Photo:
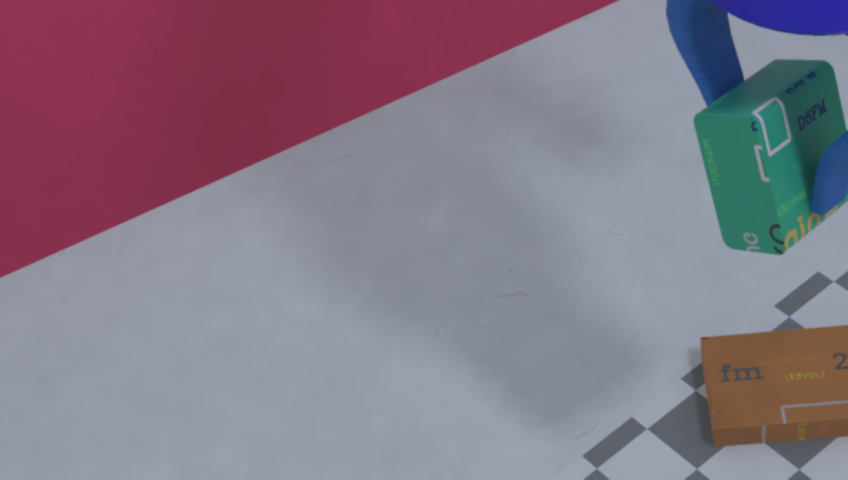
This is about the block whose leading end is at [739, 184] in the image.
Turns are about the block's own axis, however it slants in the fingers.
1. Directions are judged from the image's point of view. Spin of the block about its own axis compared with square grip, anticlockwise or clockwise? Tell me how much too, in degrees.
anticlockwise, 22°
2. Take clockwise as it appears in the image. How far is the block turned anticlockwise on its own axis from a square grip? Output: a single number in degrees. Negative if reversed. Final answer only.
+22
